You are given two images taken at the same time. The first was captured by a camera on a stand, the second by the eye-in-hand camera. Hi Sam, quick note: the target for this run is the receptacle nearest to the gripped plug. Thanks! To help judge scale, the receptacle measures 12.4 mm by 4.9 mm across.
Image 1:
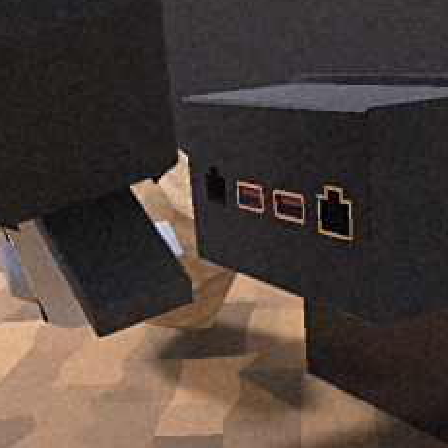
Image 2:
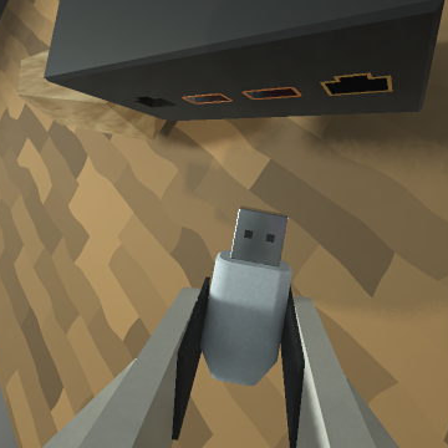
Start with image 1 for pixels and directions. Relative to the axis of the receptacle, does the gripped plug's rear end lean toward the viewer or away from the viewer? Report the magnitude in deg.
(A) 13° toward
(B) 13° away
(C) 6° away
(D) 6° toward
C
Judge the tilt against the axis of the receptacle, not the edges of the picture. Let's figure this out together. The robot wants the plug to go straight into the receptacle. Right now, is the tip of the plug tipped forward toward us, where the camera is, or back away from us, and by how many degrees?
Forward toward us, 6 degrees.
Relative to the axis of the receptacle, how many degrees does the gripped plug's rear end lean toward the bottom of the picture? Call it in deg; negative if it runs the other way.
-1
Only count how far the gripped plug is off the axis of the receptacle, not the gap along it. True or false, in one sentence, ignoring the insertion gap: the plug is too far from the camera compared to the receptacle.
True, it is too far from the camera.
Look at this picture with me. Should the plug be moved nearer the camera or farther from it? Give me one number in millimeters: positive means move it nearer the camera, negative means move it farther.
+2 mm
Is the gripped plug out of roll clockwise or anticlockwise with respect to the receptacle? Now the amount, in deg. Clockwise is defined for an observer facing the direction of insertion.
clockwise, 28°
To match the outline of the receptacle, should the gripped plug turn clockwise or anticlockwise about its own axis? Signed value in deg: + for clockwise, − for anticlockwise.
-28
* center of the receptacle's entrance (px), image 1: [289, 206]
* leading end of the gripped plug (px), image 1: [176, 244]
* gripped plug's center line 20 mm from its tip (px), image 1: [89, 258]
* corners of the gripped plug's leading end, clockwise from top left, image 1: [168, 220], [185, 253], [184, 268], [167, 235]
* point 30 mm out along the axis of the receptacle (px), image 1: [171, 227]
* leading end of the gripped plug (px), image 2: [263, 210]
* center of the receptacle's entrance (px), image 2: [271, 93]
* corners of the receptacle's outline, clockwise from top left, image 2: [244, 92], [291, 88], [298, 95], [254, 98]
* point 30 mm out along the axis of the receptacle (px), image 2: [260, 218]
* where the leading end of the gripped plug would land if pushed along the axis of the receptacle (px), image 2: [273, 99]
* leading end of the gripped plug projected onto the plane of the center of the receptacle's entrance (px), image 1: [287, 224]
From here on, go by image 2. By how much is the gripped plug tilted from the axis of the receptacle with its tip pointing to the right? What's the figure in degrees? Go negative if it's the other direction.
5
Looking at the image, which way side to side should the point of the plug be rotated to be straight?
Left
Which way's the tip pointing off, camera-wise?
Toward the camera.
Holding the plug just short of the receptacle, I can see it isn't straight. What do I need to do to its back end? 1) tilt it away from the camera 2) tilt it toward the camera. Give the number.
2
